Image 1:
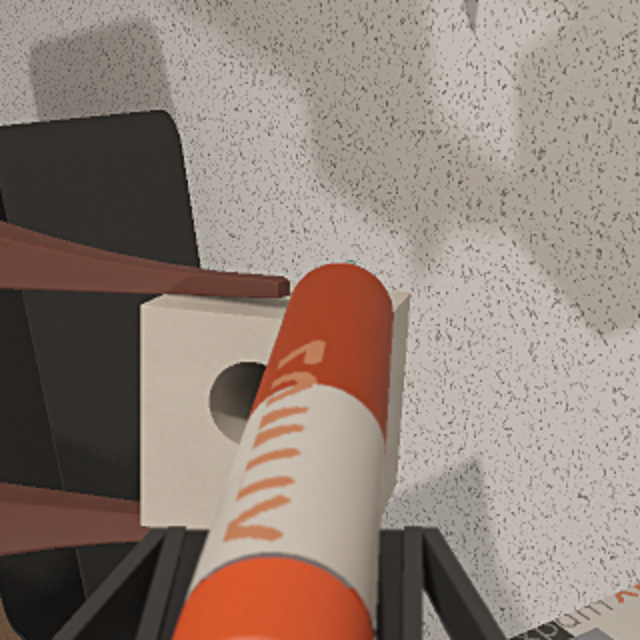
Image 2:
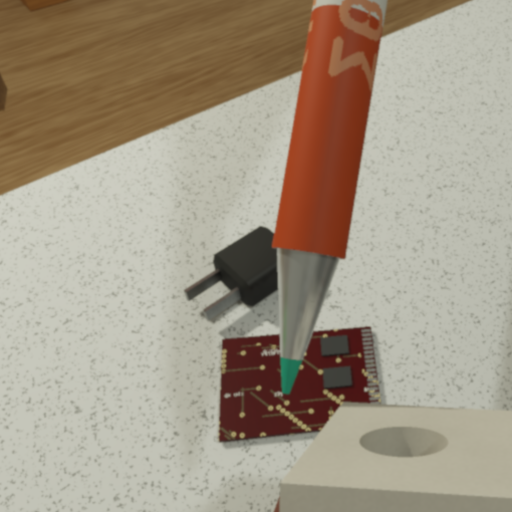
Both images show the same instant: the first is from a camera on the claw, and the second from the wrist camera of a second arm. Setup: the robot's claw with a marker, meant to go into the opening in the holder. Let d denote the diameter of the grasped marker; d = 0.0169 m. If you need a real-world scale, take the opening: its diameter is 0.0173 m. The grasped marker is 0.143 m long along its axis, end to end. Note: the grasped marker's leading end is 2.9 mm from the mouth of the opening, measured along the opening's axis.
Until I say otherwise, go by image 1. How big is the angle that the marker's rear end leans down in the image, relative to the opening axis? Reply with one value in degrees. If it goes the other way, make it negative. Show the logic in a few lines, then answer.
Leading end at (350, 264)
50 mm back along its center line: (333, 350)
If it were straight, that would be at (287, 308)
The difference has a component of 42.4 px down in the image
At about 6.87 px/mm, that's 42.4 / 6.87 = 6.2 mm
Its rear end leans asin(6.2 / 50) = 7° that way, so its leading end points up in the image
Final answer: 7
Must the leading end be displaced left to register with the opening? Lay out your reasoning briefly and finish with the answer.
Leading end at (350, 264), opening at (251, 405)
Gap along the axis ≈ 2.9 mm
Pushed straight in, it lands at (353, 262)
Its miss has a component of 106.4 px right
Scale that way ≈ 5.14 px/mm
Offset = 106.4 / 5.14 = 20.7 mm
Final answer: yes
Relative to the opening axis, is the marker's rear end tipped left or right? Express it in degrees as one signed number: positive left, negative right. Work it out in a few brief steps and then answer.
Leading end at (350, 264)
50 mm back along its center line: (333, 350)
If it were straight, that would be at (287, 308)
The difference has a component of 43.9 px right
At about 6.77 px/mm, that's 43.9 / 6.77 = 6.5 mm
Its rear end leans asin(6.5 / 50) = 7° that way, so its leading end points left
Final answer: -7
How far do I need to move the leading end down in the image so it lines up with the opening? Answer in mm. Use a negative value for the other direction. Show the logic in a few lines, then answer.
Leading end at (350, 264), opening at (251, 405)
Gap along the axis ≈ 2.9 mm
Pushed straight in, it lands at (353, 262)
Its miss has a component of 145.5 px up in the image
Scale that way ≈ 5.22 px/mm
Offset = 145.5 / 5.22 = 27.9 mm
Final answer: 27.9
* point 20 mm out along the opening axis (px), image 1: (222, 431)
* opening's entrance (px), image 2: (403, 440)
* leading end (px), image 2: (285, 393)
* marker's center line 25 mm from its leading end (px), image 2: (303, 283)
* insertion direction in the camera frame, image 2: [-0.03, 1.00, 0.06]
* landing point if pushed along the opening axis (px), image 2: (285, 405)
